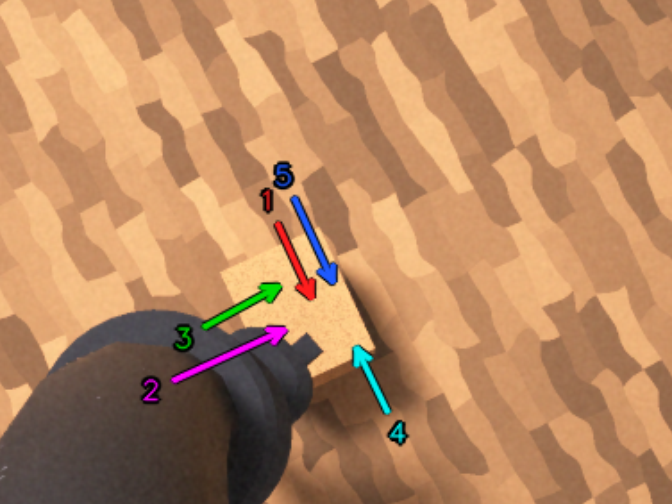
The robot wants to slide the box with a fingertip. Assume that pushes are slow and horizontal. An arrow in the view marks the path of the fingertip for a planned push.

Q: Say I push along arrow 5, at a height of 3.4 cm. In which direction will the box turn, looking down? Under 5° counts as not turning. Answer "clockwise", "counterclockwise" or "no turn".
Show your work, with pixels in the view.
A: The push goes from [294, 198] to [332, 281].
In the view, it goes mostly down.
The center of mass is at [302, 320].
The push's line passes right of the center of mass.
Pushing down, right of the center of mass, turns it clockwise.
Answer: clockwise
